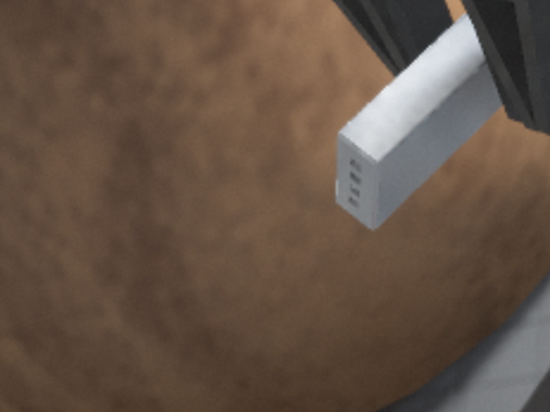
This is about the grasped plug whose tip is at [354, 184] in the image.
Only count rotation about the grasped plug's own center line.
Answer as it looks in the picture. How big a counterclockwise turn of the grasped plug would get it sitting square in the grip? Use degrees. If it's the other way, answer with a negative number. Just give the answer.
30
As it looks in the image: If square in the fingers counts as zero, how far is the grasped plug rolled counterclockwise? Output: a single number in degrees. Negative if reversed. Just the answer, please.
-30
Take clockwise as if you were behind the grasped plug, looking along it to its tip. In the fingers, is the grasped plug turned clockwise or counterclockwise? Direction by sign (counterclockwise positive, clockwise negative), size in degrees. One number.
30
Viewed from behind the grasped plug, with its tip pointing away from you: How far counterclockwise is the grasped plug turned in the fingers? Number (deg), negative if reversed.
30
